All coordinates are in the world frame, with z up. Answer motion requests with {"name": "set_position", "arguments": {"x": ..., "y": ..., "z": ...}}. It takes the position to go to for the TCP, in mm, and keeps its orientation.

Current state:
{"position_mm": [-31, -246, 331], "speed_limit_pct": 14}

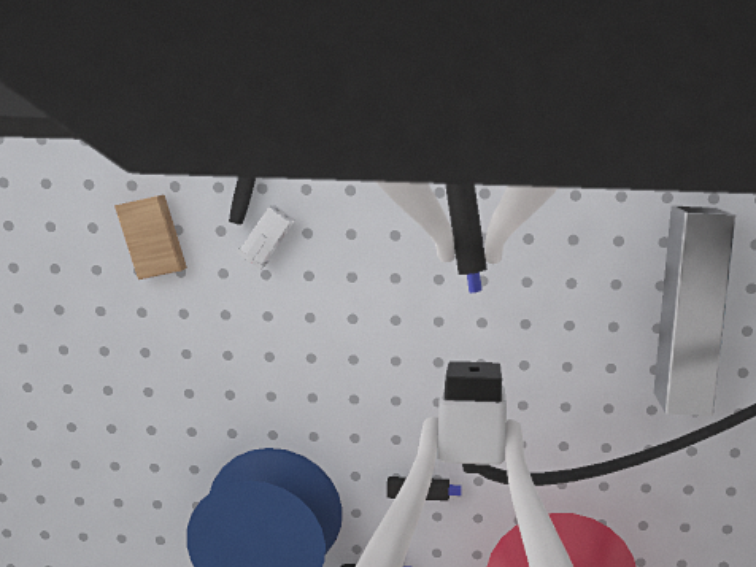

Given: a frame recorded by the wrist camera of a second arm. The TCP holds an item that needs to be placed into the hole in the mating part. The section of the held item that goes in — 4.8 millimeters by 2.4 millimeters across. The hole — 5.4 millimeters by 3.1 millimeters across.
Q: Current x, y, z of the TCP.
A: [-31, -246, 331]
